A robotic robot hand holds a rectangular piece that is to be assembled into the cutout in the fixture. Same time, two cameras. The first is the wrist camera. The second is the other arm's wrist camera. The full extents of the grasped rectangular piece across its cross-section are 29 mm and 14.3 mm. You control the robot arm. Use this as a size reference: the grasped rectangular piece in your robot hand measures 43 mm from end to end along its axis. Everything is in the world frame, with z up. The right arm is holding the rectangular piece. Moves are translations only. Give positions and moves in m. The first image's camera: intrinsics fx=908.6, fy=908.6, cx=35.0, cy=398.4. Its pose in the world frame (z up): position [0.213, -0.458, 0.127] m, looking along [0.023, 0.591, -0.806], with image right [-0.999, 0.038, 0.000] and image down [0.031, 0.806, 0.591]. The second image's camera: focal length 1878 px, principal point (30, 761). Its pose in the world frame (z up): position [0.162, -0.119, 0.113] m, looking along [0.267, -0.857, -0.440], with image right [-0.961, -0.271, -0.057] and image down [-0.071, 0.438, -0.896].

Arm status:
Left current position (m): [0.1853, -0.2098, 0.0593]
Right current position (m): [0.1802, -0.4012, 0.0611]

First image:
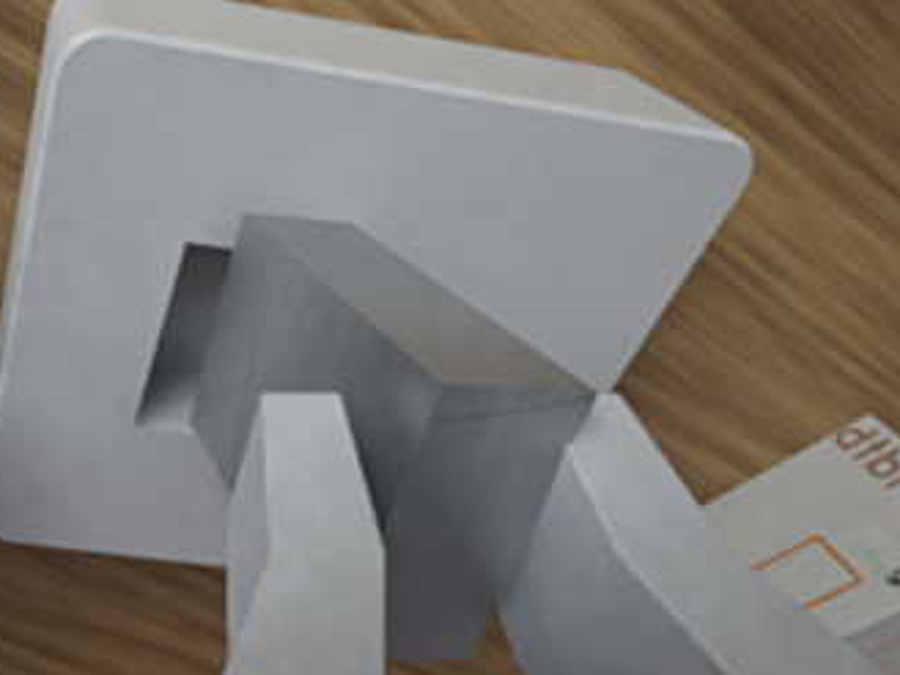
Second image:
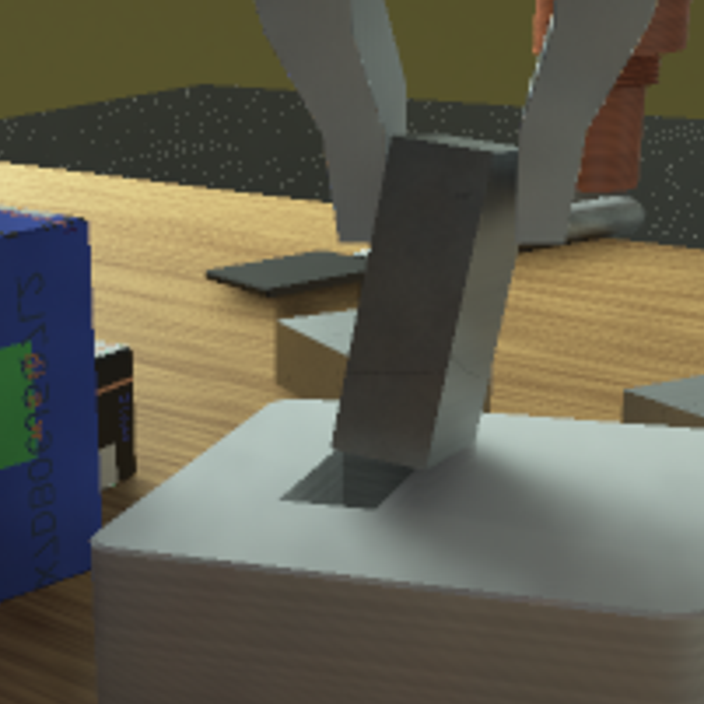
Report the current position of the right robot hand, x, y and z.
[0.1802, -0.4012, 0.0611]
